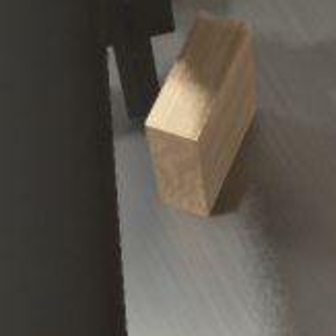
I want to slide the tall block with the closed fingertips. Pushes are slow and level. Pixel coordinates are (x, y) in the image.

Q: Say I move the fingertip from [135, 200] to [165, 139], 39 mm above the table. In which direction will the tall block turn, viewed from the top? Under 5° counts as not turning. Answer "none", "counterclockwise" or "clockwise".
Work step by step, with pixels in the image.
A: In the image, it goes mostly up.
The center of mass is at [204, 115]. Projected to the push's height, it's at [203, 110].
The push's line passes left of the center of mass.
Pushing up, left of the center of mass, turns it clockwise.
Answer: clockwise
